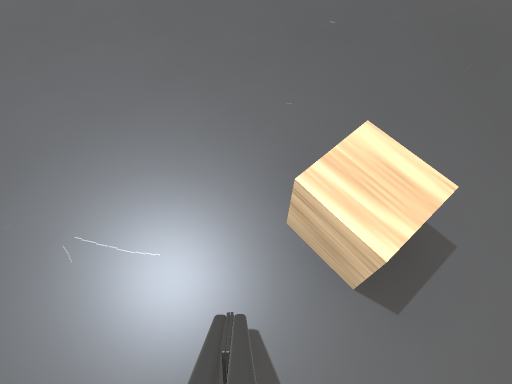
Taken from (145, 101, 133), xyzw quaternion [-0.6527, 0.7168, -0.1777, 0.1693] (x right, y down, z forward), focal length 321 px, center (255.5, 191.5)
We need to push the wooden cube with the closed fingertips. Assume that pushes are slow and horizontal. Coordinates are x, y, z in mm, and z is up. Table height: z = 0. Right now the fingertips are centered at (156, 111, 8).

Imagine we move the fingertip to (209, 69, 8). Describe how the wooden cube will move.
It slides, and turns clockwise by about 35° (seen from above).

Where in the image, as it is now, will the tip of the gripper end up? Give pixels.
(318, 193)
